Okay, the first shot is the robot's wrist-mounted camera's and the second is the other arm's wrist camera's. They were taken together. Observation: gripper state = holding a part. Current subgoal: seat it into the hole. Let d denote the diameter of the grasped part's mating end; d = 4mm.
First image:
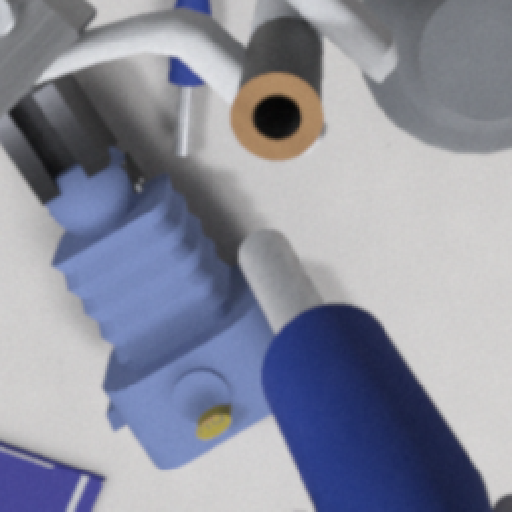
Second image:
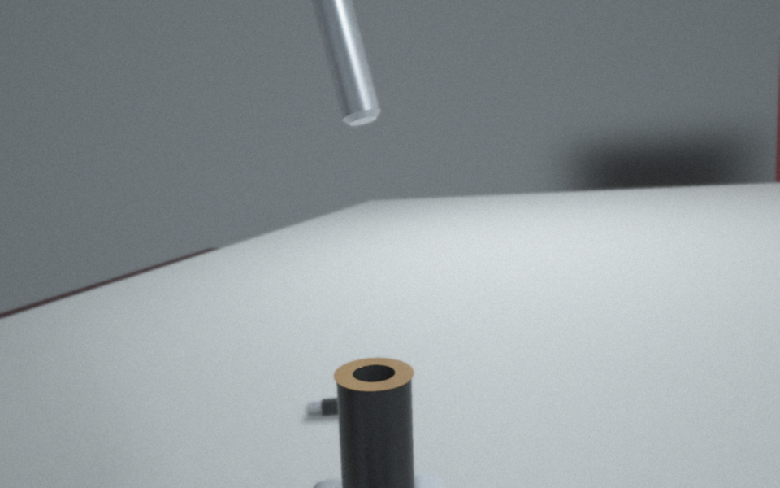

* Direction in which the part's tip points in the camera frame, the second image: [0.25, 0.97, 0.01]
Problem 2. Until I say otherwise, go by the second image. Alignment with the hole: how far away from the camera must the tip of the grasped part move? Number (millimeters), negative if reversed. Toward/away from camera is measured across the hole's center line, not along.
-0.2
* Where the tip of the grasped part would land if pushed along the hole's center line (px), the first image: [278, 117]
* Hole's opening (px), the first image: [277, 117]
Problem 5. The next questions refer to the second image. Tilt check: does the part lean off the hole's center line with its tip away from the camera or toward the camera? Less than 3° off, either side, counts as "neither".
Toward
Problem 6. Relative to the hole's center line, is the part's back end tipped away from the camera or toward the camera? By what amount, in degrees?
Away, 11°
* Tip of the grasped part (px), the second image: [363, 121]
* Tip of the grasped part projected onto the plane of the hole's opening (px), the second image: [373, 372]
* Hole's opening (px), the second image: [373, 373]
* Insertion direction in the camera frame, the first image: [-0.04, -0.23, 0.97]
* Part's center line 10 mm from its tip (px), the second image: [338, 26]
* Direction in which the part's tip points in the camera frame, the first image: [-0.32, -0.19, 0.93]
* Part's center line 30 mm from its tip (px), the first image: [385, 472]
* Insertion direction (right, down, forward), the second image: [0.03, 0.98, 0.19]
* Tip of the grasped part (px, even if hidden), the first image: [262, 250]
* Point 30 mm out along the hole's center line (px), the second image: [362, 93]
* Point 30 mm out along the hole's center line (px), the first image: [258, 266]
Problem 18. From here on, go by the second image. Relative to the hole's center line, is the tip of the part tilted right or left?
Right
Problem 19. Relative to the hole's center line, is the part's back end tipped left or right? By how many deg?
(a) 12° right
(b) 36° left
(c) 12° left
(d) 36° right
c
